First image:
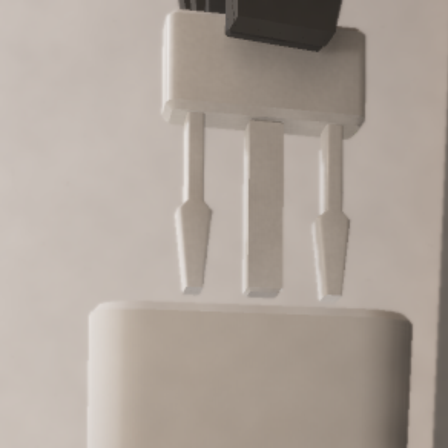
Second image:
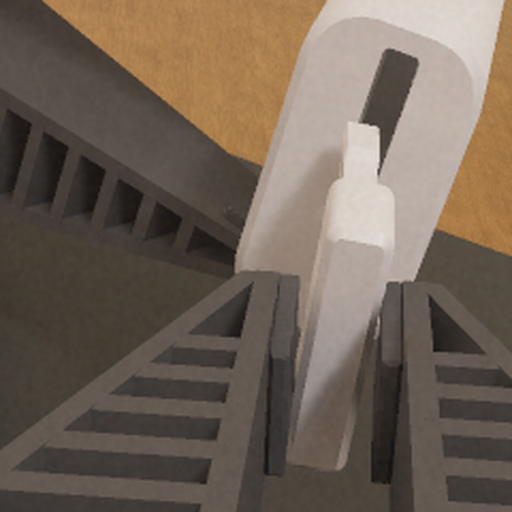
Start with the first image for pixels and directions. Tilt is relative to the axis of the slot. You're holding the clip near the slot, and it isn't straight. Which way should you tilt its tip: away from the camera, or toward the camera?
away

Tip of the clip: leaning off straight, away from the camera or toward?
Toward

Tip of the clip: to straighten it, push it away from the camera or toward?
Away

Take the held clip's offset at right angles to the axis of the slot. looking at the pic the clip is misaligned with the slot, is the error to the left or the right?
to the right

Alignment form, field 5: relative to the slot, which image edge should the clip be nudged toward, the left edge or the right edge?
Left edge
